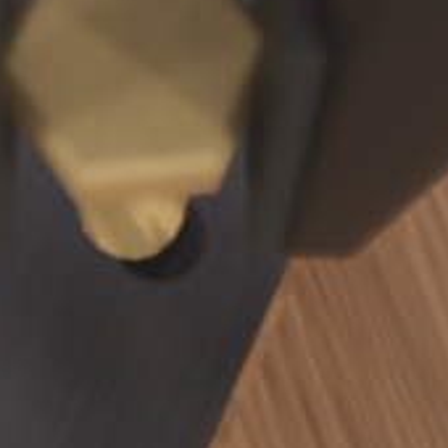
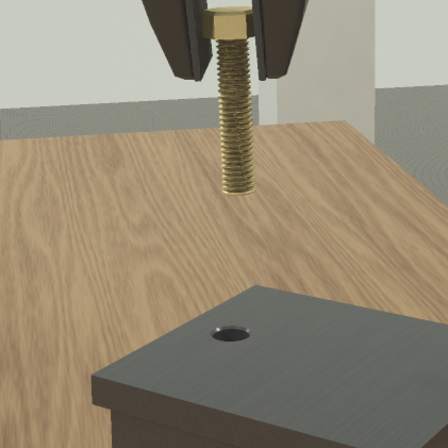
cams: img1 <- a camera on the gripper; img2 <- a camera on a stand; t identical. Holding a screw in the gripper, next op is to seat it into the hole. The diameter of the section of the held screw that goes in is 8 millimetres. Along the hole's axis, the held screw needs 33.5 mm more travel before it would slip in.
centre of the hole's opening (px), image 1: [158, 236]
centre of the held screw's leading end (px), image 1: [132, 209]
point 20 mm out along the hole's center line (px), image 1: [156, 193]
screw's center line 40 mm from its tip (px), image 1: [135, 68]
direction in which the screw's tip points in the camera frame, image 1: [-0.13, 0.18, 0.97]
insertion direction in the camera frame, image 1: [-0.10, 0.21, 0.97]
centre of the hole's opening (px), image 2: [231, 333]
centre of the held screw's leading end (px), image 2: [238, 191]
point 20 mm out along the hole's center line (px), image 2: [229, 252]
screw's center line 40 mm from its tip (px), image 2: [231, 21]
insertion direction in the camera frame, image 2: [0.02, 0.98, 0.19]
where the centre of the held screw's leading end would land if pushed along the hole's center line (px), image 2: [241, 327]
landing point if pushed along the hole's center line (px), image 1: [140, 279]
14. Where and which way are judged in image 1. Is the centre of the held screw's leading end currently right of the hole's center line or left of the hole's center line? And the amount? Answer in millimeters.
left, 1.7 mm
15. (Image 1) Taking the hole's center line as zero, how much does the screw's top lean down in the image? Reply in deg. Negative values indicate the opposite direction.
2
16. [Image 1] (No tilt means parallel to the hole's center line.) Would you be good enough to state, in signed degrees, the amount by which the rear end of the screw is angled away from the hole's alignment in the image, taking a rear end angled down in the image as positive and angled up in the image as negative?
+2°
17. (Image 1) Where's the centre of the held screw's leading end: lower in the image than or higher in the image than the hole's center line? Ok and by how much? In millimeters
lower, 4.4 mm
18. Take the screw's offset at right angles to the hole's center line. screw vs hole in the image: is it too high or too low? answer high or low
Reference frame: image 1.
low
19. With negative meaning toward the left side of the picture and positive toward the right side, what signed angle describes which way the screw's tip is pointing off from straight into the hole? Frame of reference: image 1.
-2°
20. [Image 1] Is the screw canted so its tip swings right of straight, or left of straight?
Left
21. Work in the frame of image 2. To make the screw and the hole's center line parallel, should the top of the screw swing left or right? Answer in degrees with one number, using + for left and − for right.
-1
